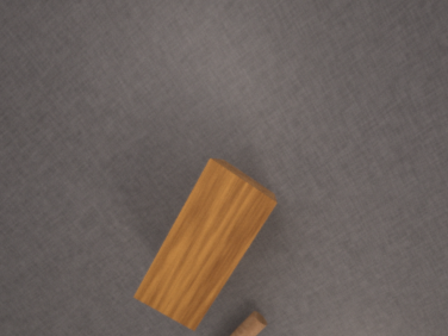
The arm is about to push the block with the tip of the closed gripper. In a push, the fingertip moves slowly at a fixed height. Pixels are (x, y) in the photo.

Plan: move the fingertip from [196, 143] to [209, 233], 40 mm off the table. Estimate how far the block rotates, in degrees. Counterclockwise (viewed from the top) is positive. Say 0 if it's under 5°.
-17
